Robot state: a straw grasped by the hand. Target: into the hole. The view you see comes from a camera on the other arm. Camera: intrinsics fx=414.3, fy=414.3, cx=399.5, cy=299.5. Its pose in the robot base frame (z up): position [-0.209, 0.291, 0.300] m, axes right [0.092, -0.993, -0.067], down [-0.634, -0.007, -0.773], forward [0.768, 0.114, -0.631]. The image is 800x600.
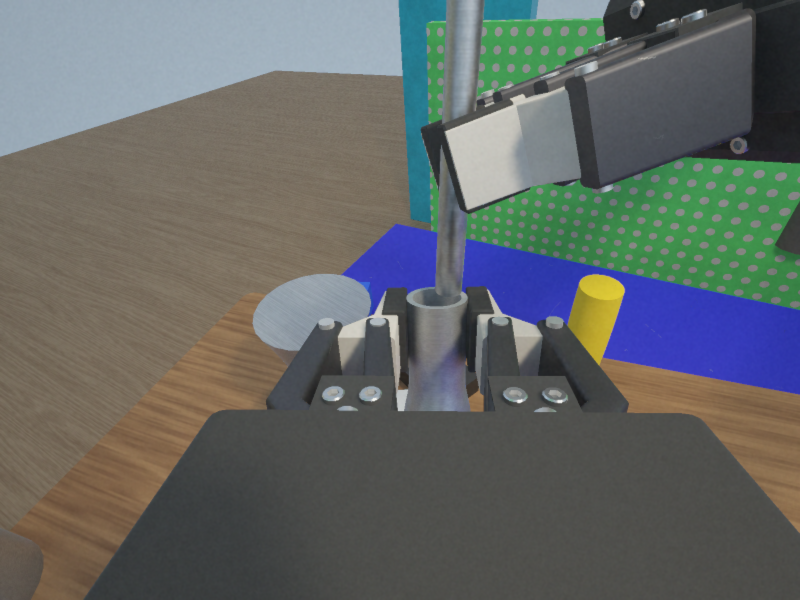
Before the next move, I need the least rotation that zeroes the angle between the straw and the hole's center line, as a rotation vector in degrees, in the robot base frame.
[-2, 10, 1]
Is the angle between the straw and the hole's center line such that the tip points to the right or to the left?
left
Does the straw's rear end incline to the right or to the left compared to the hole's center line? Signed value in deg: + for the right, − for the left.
2
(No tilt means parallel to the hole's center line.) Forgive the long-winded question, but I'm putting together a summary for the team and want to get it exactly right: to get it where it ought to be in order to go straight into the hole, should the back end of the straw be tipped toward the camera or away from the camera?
Away
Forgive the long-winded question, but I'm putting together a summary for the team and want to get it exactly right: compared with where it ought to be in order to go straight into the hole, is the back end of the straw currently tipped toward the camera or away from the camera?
Toward
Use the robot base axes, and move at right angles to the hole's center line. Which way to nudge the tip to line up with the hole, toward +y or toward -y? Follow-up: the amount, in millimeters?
+y, 4 mm
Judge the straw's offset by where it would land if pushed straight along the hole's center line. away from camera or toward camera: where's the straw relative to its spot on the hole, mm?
away from camera, 3 mm
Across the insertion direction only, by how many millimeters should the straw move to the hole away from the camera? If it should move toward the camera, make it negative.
-3 mm
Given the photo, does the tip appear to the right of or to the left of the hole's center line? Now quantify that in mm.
right, 4 mm
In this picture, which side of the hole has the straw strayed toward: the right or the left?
It has strayed toward the right.
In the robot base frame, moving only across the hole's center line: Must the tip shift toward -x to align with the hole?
yes
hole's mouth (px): x=436, y=297
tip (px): x=448, y=290
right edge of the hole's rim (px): x=461, y=297
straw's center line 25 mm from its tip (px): x=452, y=219
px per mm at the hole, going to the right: 3.0
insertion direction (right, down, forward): [0.04, 0.93, 0.37]
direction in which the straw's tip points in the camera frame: [0.01, 0.85, 0.52]
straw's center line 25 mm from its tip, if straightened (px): x=448, y=216
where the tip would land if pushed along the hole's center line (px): x=448, y=293
